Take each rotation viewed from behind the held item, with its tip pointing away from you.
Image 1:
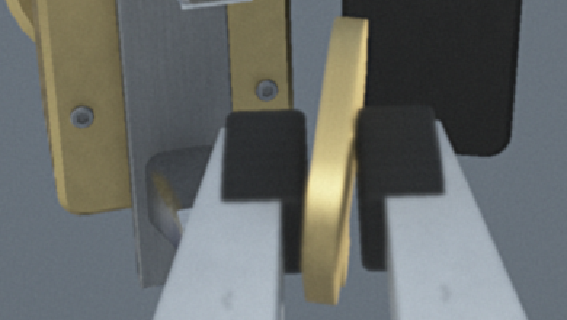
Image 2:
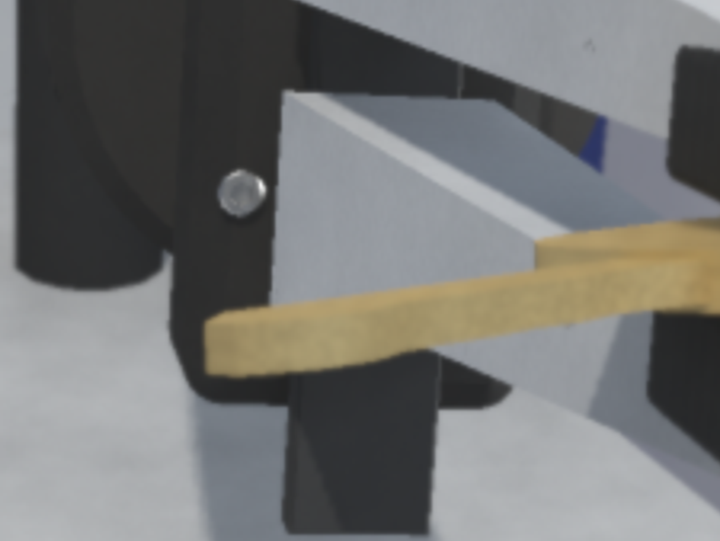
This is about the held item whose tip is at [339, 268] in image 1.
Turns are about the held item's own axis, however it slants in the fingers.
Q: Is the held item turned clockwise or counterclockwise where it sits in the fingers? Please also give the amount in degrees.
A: clockwise, 10 degrees
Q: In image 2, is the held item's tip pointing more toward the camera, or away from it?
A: toward
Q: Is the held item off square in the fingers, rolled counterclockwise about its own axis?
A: no
